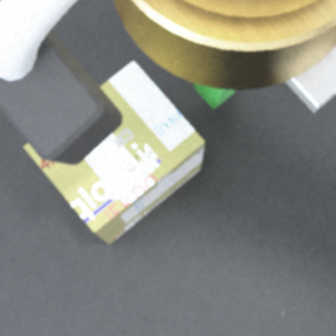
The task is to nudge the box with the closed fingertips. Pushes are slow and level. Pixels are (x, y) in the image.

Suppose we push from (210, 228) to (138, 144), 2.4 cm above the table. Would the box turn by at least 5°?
Yes.
